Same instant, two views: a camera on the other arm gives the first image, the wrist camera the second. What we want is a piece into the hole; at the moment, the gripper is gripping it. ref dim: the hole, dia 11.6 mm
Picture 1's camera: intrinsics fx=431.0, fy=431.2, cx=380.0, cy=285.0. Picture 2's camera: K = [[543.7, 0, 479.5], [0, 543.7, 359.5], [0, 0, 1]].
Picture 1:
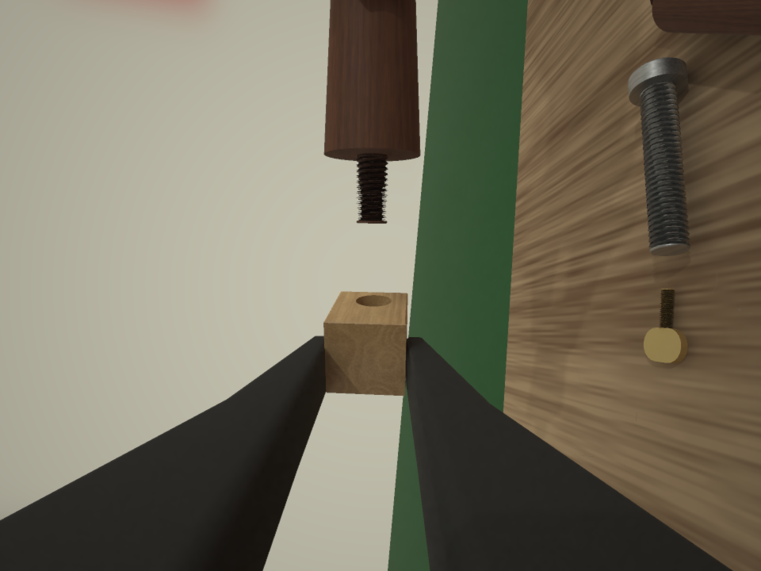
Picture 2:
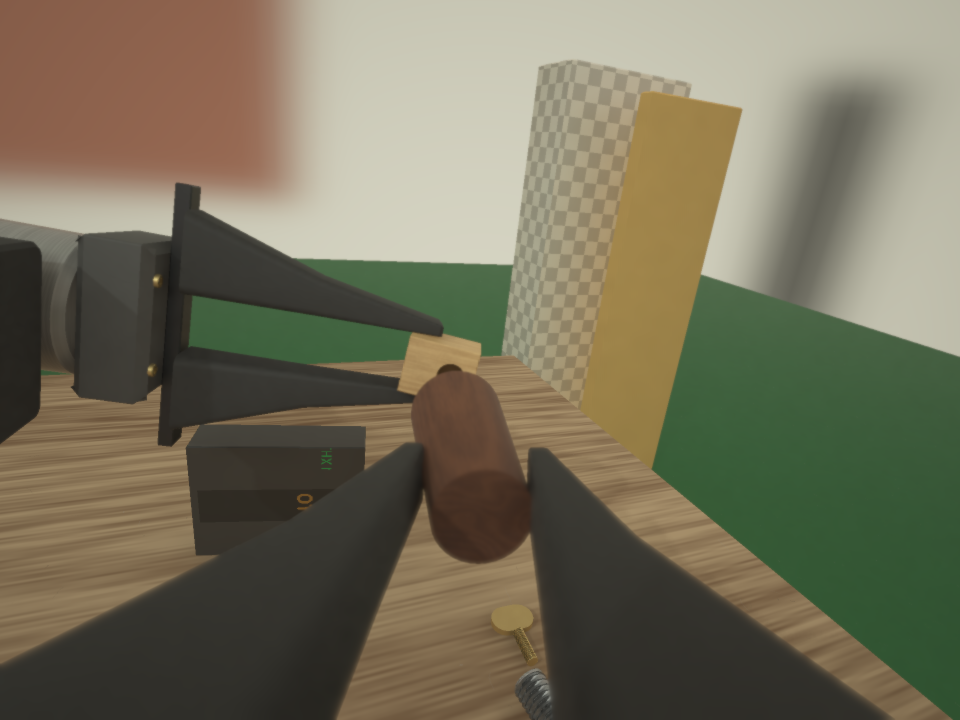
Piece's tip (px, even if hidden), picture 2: (451,394)
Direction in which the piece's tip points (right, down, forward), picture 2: [-0.13, -0.25, 0.96]
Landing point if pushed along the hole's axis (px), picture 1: (372,299)
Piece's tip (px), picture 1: (371,223)
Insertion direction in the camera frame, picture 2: [0.00, -0.22, 0.97]
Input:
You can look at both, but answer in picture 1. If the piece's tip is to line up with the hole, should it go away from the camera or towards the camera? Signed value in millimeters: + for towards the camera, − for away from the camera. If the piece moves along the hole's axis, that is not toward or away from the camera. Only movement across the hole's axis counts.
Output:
1
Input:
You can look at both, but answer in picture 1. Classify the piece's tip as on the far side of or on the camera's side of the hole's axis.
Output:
Far side
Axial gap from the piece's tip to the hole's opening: 25 mm
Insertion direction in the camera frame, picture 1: [0.00, 0.96, 0.28]
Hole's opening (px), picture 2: (450,377)
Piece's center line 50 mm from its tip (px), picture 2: (465,452)
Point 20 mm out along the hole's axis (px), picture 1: (373,239)
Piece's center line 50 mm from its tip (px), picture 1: (372,50)
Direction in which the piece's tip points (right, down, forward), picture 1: [-0.01, 0.99, 0.16]
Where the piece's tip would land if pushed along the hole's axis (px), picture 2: (454,377)
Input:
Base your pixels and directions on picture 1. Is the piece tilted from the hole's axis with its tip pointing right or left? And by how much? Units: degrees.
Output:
Left, 0.5°
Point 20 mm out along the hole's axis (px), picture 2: (447,391)
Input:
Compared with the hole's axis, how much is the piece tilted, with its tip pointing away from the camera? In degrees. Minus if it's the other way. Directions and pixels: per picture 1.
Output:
-7.5
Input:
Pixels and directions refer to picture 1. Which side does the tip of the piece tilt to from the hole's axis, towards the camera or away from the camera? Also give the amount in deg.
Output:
Towards, 7.5°
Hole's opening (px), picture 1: (373,300)
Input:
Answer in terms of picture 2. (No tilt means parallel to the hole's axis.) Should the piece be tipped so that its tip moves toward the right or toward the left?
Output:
Its tip should move toward the right.
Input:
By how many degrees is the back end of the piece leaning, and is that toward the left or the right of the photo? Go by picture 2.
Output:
7.3°, toward the right.
